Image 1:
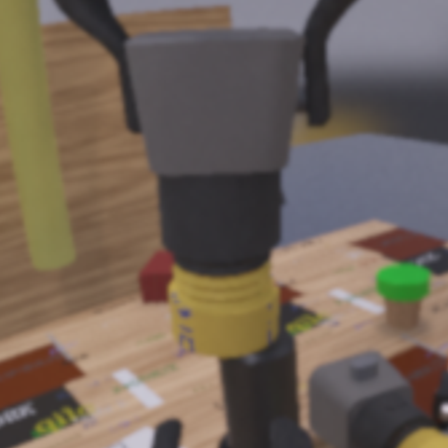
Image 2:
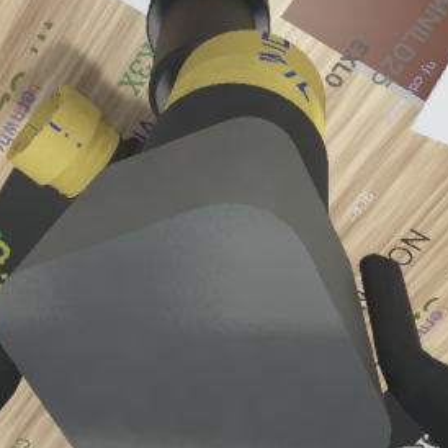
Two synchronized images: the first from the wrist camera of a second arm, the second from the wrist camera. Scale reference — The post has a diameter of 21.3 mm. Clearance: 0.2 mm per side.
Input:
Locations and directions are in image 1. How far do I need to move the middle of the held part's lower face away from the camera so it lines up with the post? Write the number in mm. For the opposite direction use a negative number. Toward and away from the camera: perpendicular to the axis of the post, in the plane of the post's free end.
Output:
-3.6

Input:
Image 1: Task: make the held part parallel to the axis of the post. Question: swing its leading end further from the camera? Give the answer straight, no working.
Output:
no

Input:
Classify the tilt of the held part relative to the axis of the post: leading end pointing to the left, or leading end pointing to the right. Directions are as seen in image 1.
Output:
left

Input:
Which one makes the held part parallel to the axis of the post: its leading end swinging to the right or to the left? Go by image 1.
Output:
right

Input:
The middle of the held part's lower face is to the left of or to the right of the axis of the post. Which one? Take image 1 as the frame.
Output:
left

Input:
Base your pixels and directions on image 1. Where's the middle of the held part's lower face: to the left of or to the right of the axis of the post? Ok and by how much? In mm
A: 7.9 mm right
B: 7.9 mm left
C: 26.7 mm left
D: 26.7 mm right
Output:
B
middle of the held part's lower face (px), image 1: x=225, y=329
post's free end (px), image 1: x=255, y=337
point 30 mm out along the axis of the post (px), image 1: x=245, y=228
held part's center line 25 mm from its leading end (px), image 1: x=221, y=242
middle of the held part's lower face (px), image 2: x=249, y=101
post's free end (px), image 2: x=203, y=98
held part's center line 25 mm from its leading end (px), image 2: x=236, y=163
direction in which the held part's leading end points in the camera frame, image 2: [0.11, -0.46, 0.88]
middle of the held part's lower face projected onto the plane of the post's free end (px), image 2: x=249, y=97
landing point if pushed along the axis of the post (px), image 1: x=225, y=334

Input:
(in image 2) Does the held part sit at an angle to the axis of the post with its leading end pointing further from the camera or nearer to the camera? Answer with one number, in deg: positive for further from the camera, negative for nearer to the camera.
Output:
+3

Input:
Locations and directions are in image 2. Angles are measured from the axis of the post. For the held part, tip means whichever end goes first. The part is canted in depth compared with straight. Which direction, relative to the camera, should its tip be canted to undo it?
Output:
Toward the camera
